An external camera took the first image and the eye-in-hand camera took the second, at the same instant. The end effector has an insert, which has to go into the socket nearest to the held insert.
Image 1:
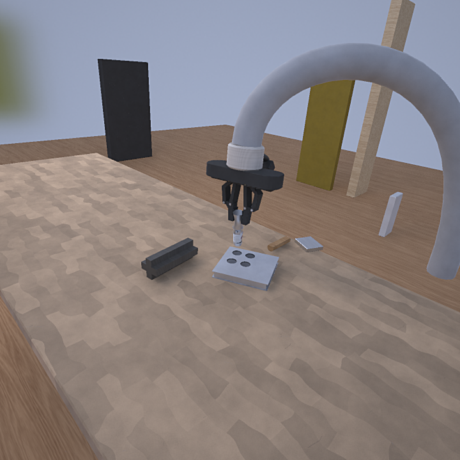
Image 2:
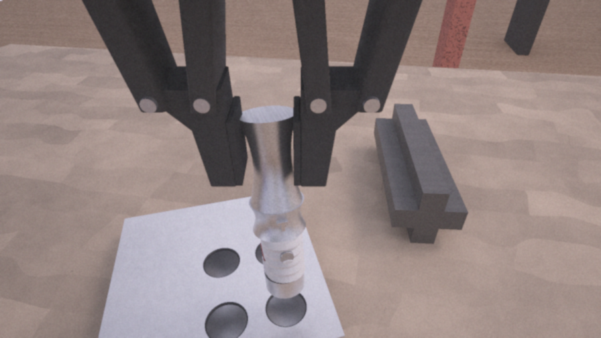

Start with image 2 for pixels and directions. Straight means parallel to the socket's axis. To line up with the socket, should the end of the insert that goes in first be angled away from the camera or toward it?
away
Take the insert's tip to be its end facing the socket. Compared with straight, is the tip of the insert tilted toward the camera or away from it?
The tip is tilted 12° toward the camera.
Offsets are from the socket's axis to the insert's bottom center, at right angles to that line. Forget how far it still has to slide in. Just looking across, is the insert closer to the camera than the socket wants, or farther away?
closer
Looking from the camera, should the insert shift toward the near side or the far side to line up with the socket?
Far side
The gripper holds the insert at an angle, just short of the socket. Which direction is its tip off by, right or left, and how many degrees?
Right, 2 degrees
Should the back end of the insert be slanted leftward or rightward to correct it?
It should be slanted rightward.
